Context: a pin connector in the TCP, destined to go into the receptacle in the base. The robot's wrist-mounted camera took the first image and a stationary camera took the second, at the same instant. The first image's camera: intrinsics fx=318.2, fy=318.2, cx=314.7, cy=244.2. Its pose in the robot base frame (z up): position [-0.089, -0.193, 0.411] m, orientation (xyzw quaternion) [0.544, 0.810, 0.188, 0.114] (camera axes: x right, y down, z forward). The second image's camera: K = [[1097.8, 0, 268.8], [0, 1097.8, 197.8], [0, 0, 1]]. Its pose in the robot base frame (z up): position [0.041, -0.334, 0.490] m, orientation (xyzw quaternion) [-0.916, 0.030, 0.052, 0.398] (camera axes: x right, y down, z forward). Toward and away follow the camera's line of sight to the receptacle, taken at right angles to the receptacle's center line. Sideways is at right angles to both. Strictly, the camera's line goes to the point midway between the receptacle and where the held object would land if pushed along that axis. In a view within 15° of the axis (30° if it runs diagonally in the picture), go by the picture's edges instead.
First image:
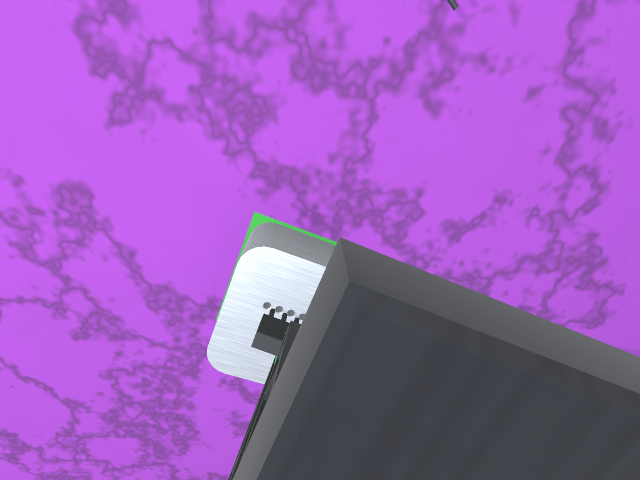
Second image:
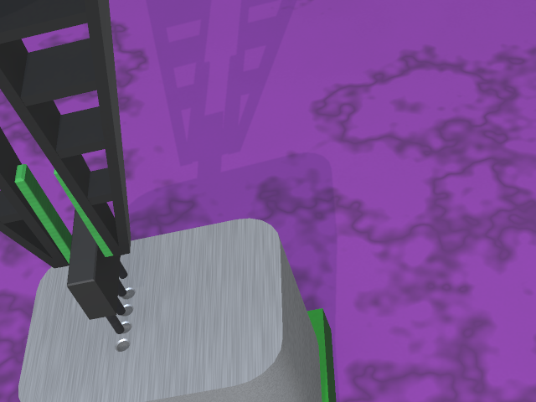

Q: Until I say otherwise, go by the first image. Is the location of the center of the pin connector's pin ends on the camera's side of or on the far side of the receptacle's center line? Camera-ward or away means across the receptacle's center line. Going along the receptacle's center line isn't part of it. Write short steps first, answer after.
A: The first image: leading end at (290,317), receptacle at (285,311)
The second image: leading end at (121,302), receptacle at (125,318)
Let g be the gap along the axis, d the offset away from the first image's camera, and s the offset to the right in the first image
s ≈ 2.3 mm
In the first image it looks 2.1 mm out along the axis: 0.49 g + 0.87 d - 0.02 s = 2.1
In the second image it looks 3.6 mm out along the axis: 0.72 g - 0.07 d + 0.69 s = 3.6
Solving: g = 2.9 mm, d = 0.8 mm
Answer: far side

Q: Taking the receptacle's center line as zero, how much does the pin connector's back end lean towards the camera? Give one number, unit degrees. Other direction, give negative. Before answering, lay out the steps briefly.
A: Leading end at (290,317)
10 mm back along its center line: (288,330)
If it were straight, that would be at (290,331)
The difference has a component of 0.8 px towards the camera
At about 2.39 px/mm, that's 0.8 / 2.39 = 0.3 mm
Its back end leans asin(0.3 / 10) = 2° that way, so its leading end points away from the camera
Answer: +2

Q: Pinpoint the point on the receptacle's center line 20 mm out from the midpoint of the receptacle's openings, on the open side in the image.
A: (284,341)

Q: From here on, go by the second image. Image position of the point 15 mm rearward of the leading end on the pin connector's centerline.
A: (97,262)

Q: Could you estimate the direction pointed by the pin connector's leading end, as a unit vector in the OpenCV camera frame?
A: [0.26, 0.63, 0.73]

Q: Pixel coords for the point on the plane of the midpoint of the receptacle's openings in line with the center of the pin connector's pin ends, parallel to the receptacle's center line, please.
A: (126,310)

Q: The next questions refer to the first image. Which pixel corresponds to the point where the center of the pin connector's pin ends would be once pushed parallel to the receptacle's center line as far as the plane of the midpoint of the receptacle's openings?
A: (290,313)

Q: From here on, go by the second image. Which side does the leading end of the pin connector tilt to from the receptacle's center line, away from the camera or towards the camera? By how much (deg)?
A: 5° away

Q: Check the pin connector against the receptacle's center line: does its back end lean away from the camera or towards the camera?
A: towards
